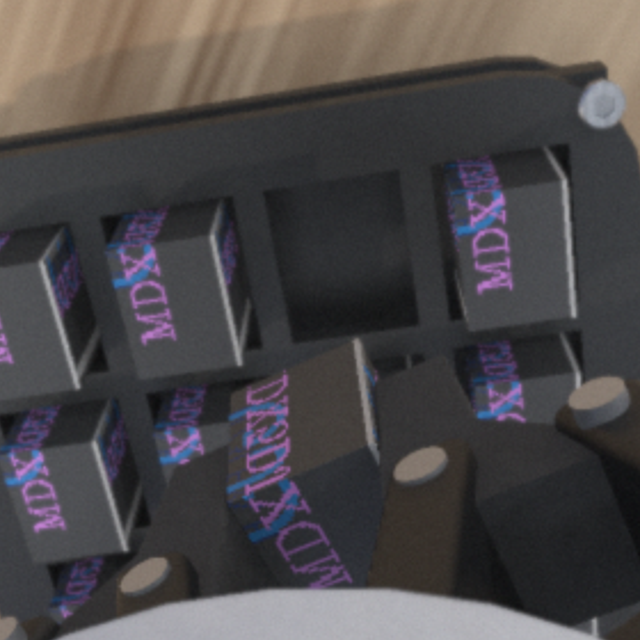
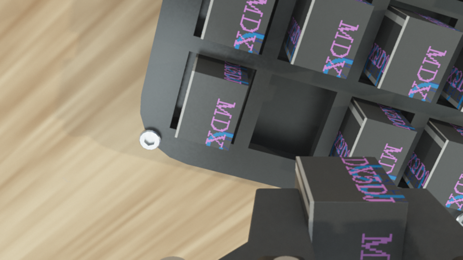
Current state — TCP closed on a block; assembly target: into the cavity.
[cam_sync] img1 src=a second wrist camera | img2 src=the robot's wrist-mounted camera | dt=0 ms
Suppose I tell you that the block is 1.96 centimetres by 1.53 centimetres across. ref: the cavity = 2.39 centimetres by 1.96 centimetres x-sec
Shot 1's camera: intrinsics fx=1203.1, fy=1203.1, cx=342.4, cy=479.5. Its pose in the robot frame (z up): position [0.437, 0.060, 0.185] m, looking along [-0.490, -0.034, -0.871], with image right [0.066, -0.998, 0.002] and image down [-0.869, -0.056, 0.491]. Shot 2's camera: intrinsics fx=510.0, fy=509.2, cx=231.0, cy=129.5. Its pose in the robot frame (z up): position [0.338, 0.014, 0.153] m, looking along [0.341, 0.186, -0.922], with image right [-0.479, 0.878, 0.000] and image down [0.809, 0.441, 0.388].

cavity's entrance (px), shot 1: [343, 260]
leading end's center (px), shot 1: [332, 435]
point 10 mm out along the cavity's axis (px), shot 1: [343, 283]
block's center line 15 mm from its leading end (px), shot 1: [340, 513]
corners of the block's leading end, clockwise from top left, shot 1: [231, 393], [358, 337], [428, 474], [308, 523]
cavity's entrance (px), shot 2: [291, 120]
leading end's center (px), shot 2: [332, 202]
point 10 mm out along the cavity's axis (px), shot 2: [295, 134]
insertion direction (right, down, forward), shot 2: [0.00, -0.39, 0.92]
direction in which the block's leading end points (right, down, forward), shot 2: [0.02, -0.29, 0.96]
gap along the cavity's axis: 0.0498 m
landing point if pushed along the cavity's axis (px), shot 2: [301, 113]
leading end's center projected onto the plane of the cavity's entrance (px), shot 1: [334, 280]
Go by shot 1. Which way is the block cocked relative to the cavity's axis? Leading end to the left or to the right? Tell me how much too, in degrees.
3° left
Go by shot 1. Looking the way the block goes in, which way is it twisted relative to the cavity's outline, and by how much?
Counterclockwise, 16°
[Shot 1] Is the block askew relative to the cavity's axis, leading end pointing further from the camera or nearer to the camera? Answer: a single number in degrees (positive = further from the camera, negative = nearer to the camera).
-5
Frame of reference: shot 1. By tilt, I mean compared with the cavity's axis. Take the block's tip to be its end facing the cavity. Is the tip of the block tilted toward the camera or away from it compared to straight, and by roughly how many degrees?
Toward the camera, 5°
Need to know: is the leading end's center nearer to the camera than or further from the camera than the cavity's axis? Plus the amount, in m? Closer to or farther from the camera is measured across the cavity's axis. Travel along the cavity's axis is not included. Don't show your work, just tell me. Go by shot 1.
0.0032 m further
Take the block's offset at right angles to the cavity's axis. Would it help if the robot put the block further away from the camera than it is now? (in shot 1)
No
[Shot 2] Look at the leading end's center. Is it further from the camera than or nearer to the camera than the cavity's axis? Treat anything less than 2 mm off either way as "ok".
ok
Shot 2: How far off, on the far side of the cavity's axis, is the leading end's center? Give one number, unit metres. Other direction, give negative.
-0.0013
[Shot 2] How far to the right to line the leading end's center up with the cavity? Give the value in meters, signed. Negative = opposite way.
-0.0032
